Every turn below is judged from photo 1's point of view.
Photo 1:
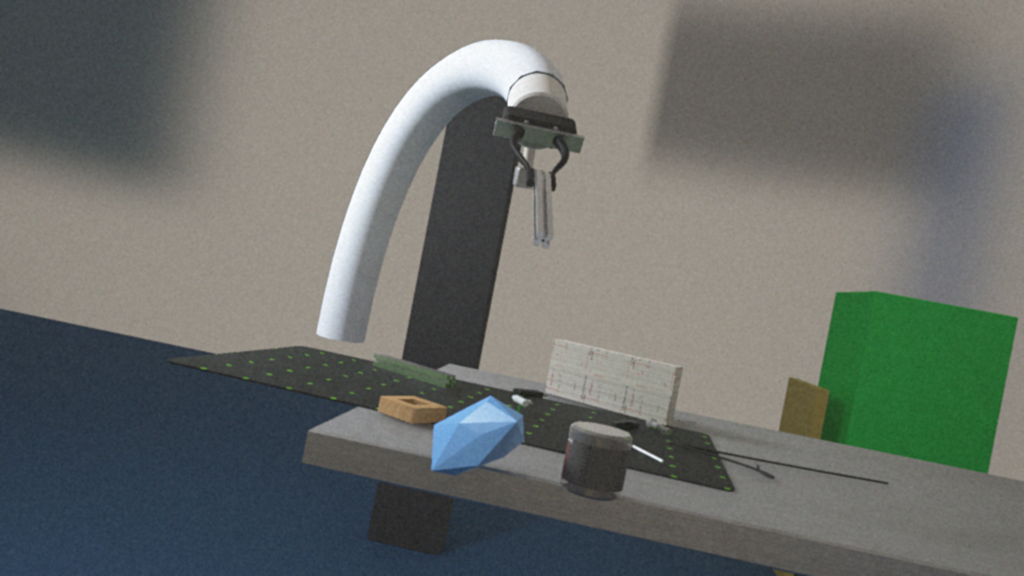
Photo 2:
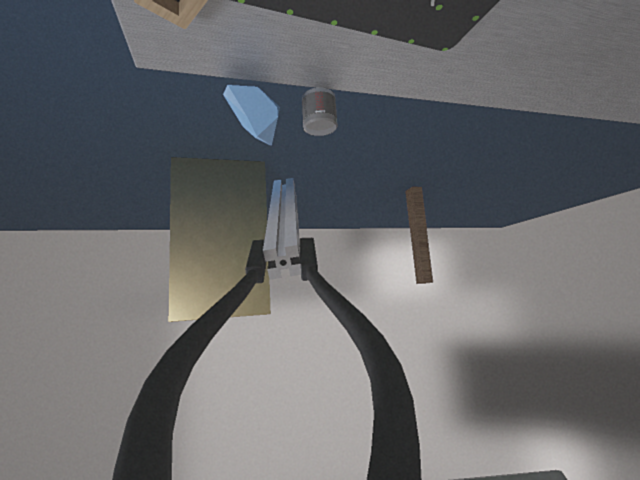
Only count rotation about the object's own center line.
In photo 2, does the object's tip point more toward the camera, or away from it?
Away

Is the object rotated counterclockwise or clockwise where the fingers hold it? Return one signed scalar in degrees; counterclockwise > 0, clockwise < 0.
-6.5

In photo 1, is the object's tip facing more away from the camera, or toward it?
Toward
